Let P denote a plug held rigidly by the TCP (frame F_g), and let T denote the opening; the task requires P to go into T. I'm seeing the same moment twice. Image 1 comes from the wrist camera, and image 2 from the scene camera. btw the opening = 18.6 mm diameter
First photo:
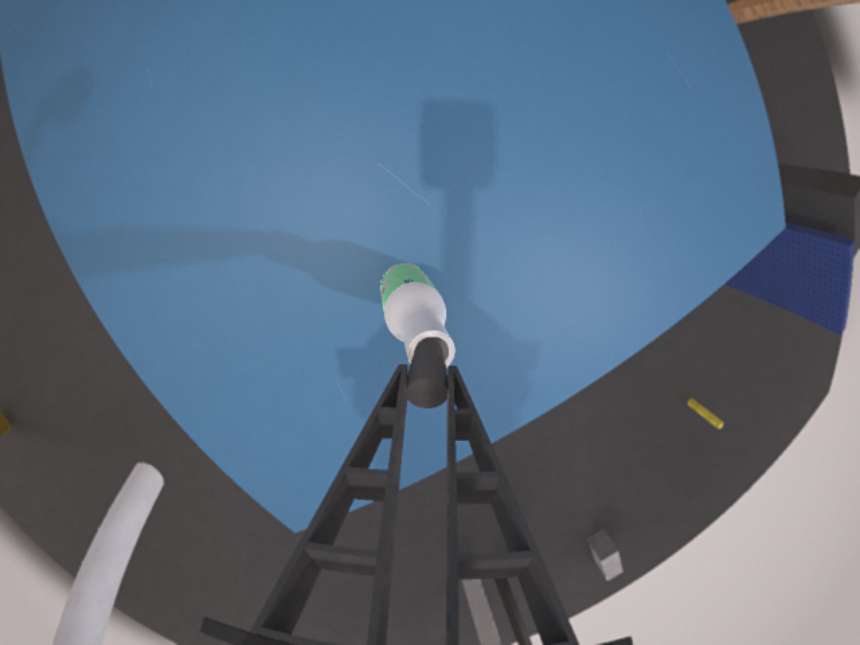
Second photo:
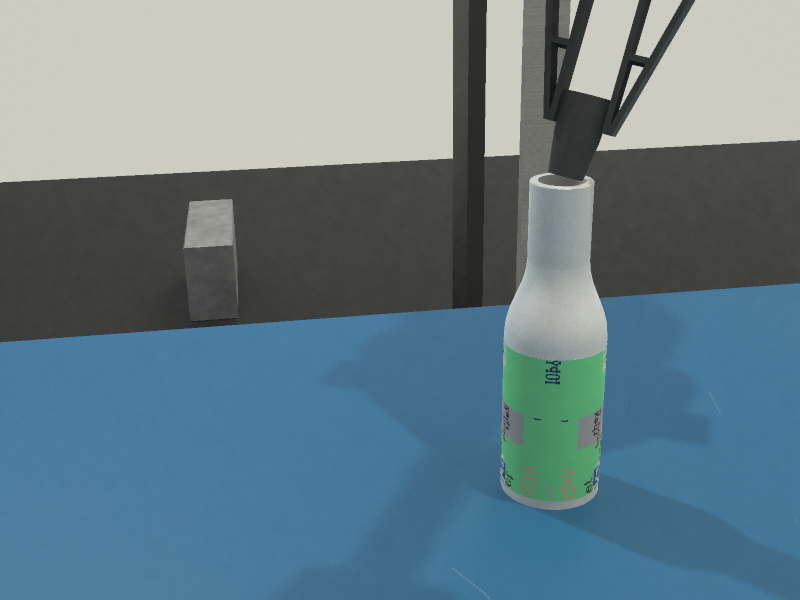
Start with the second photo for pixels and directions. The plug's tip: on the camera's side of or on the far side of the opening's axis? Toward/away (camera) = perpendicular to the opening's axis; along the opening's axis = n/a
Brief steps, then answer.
The second photo: tip at (565, 176), opening at (561, 180)
The first photo: tip at (428, 349), opening at (431, 352)
Let g be the gap along the axis, d the offset away from the second photo's camera, and s the offset to the right in the second photo
s ≈ 1.2 mm
In the second photo it looks 1.4 mm out along the axis: 0.97 g + 0.25 d = 1.4
In the first photo it looks -2.0 mm out along the axis: 0.46 g + 0.88 d - 0.16 s = -2.0
Solving: g = 2.3 mm, d = -3.2 mm
So: Camera's side

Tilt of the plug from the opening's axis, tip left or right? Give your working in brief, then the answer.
Tip at (565, 176)
30 mm back along its center line: (587, 99)
If it were straight, that would be at (568, 97)
The difference has a component of 18.8 px right
At about 2.71 px/mm, that's 18.8 / 2.71 = 6.9 mm
Its rear end leans asin(6.9 / 30) = 13° that way, so its tip points left
So: Left

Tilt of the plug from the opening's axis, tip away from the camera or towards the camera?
Towards
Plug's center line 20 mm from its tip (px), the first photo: (427, 376)
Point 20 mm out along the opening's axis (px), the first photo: (439, 371)
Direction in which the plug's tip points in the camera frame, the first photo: [0.03, -0.56, 0.83]
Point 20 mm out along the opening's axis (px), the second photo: (564, 128)
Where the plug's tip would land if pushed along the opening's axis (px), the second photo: (565, 182)
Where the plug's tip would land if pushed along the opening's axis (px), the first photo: (428, 347)

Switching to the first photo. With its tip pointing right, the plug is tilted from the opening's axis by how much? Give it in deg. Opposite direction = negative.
15

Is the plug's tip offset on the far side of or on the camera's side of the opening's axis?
Camera's side

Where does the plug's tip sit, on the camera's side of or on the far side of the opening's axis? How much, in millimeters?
3.4 mm to the camera's side
